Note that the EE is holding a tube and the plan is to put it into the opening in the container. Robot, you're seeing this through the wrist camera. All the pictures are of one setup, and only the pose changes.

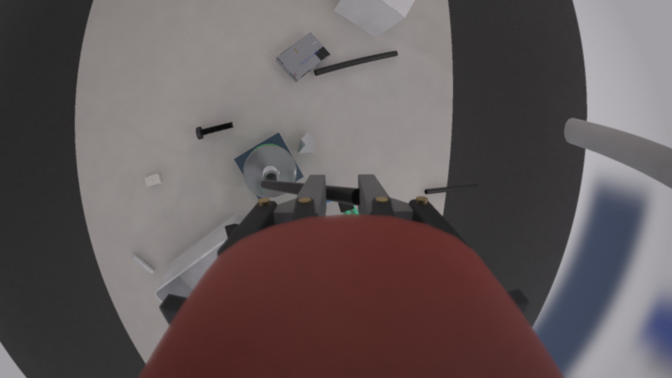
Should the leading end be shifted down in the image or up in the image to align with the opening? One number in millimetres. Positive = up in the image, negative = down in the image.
3

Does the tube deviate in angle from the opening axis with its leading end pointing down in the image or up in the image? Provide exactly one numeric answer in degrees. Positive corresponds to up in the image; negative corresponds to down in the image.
-7

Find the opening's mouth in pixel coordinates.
[271, 178]

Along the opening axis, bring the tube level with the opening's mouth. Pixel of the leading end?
[265, 182]

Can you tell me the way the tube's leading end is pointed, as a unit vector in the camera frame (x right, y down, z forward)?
[-0.60, -0.07, 0.79]

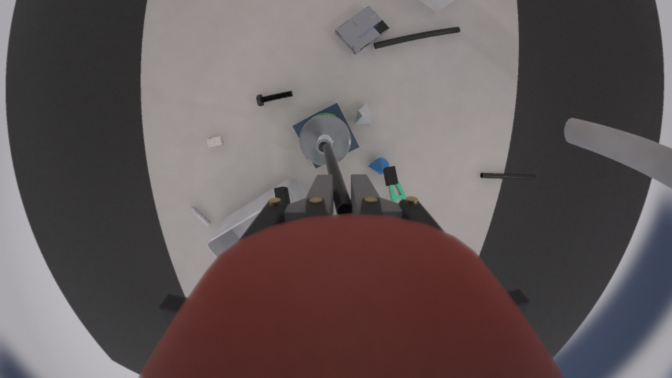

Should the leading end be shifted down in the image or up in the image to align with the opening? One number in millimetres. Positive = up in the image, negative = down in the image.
-1

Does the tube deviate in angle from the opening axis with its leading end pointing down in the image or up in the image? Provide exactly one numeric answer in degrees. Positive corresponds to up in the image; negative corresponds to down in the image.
3

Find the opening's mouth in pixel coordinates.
[323, 146]

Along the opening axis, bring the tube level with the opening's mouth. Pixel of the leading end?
[327, 145]

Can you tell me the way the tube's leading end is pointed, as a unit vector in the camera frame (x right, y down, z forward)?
[-0.10, -0.40, 0.91]

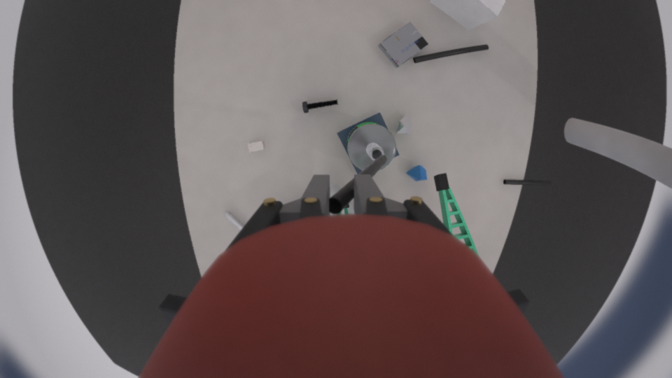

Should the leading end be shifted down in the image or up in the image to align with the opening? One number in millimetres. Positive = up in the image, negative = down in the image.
-1

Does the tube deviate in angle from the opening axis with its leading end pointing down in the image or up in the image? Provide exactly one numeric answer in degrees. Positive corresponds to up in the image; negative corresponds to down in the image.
-1

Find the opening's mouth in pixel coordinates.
[376, 154]

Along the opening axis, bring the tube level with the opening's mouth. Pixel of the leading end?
[377, 153]

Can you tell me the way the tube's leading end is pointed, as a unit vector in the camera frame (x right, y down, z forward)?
[0.36, -0.29, 0.89]

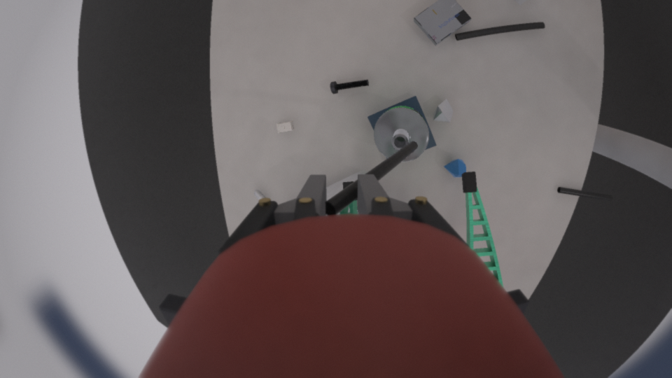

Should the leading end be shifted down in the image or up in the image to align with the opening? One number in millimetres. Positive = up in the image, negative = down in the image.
1

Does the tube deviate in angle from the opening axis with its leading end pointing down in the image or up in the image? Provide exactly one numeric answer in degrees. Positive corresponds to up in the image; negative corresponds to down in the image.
5

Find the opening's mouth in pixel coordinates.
[399, 142]

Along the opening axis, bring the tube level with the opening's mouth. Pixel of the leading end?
[413, 144]

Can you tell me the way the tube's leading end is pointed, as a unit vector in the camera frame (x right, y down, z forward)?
[0.58, -0.39, 0.71]

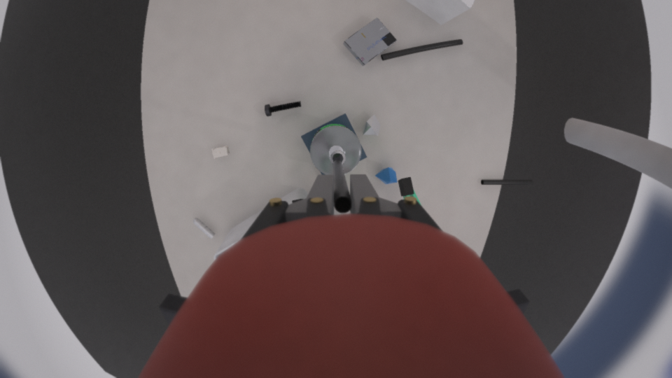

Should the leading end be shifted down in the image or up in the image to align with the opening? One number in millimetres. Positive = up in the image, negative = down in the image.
4

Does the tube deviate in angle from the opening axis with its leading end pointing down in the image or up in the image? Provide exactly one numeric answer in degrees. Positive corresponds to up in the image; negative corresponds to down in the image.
-5

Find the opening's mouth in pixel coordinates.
[337, 158]

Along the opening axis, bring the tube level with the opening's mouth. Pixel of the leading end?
[336, 161]

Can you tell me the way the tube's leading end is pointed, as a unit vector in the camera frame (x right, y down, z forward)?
[-0.02, -0.25, 0.97]

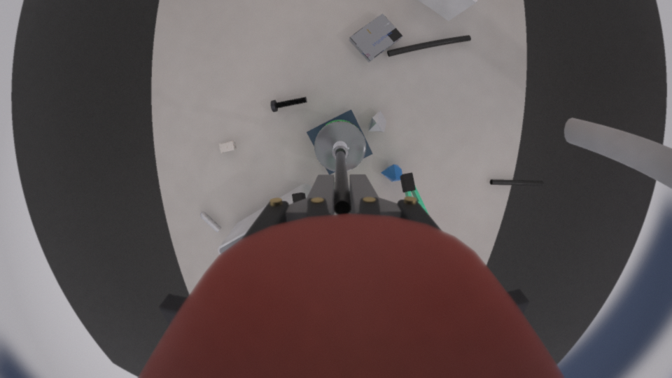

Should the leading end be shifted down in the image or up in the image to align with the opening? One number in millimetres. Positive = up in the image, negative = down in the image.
0

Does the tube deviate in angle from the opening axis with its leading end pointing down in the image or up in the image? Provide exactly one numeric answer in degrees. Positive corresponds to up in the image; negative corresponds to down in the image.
0

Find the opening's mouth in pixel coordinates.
[340, 153]

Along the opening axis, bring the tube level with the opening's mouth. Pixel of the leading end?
[340, 153]

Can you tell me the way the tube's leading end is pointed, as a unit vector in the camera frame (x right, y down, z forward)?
[0.01, -0.33, 0.94]

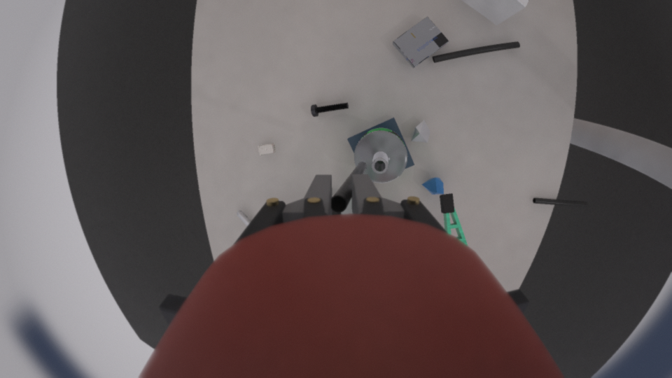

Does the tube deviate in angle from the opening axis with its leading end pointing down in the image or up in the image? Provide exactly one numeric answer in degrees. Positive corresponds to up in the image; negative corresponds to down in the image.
-6

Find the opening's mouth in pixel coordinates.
[379, 166]

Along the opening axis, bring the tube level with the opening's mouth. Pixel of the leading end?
[362, 165]

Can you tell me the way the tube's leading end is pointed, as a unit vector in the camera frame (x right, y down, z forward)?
[0.19, -0.23, 0.95]
